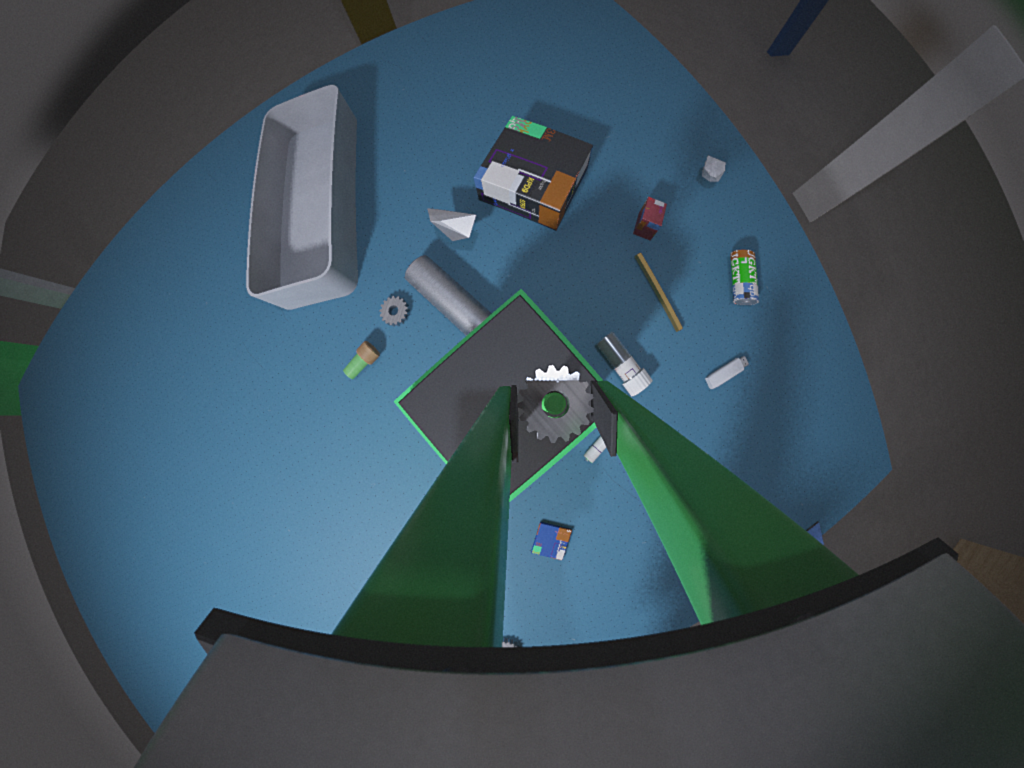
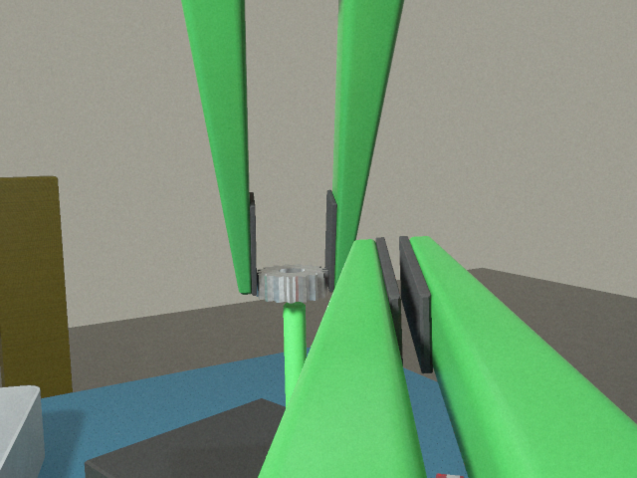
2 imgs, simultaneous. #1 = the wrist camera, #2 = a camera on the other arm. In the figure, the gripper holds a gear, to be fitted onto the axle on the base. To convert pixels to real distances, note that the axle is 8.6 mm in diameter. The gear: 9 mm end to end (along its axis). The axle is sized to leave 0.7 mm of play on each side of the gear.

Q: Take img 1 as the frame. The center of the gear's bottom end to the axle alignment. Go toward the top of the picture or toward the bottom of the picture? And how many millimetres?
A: up, 0.1 mm
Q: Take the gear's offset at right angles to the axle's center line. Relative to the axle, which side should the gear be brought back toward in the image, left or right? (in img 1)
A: Right
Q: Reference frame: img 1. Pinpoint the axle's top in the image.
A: (555, 403)
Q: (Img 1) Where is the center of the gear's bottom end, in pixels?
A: (554, 403)
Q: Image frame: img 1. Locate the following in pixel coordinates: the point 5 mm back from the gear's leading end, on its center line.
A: (555, 404)
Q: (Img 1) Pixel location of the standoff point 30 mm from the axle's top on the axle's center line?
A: (562, 404)
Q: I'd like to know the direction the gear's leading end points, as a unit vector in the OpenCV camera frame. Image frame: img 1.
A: [0.04, 0.04, 1.00]
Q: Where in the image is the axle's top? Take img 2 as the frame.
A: (294, 303)
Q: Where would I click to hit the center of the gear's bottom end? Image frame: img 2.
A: (292, 294)
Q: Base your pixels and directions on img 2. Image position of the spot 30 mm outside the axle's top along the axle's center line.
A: (292, 225)
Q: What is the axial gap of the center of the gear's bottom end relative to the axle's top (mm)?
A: 3.3 mm
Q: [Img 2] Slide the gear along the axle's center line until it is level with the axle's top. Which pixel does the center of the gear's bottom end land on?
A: (292, 303)
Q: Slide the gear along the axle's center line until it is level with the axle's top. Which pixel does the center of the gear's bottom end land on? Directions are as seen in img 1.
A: (553, 403)
